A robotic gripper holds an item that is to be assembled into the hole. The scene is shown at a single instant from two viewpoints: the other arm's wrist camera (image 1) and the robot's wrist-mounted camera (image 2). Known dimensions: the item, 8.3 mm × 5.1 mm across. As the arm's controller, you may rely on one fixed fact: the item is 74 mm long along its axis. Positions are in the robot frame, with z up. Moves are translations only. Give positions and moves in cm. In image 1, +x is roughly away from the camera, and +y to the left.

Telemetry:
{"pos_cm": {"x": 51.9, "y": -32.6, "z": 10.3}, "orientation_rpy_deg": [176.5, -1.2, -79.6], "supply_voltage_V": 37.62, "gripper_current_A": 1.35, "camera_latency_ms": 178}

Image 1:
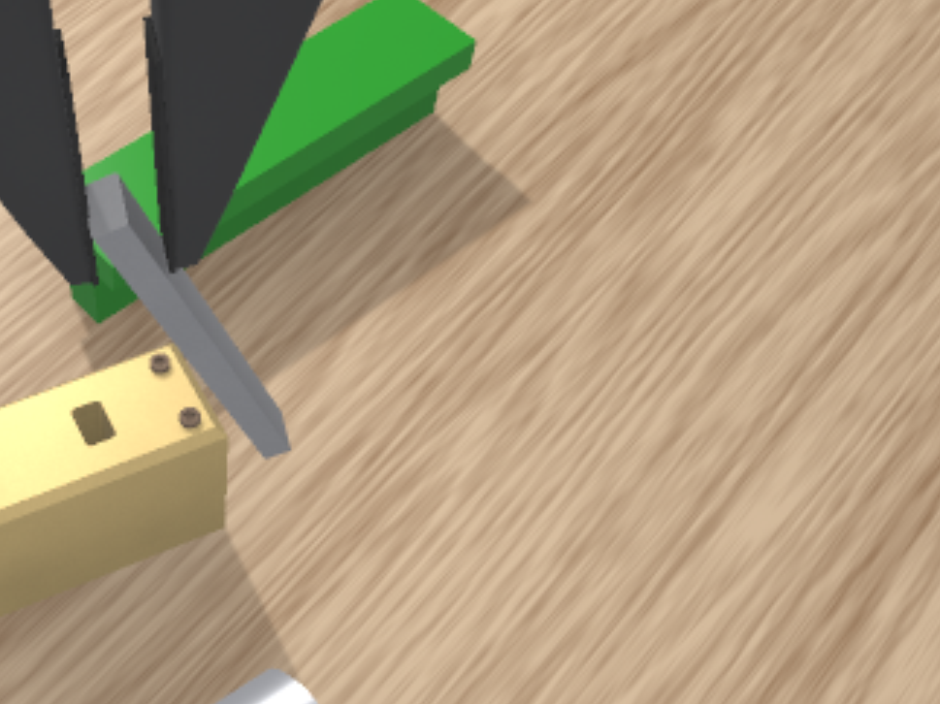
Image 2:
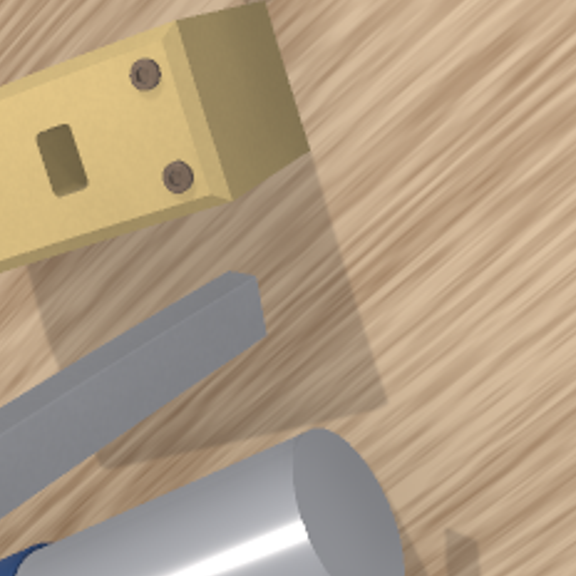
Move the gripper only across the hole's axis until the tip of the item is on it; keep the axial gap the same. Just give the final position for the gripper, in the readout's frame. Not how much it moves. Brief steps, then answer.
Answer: Now at {"x": 51.9, "y": -32.6, "z": 10.3}
Move by {"x": 1.0, "y": 3.3, "z": 0.0}
x: 51.9 + 1.0 = 52.9
y: -32.6 + 3.3 = -29.3
z: 10.3 + 0.0 = 10.3
Answer: {"x": 52.9, "y": -29.3, "z": 10.3}
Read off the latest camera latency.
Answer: 178 ms
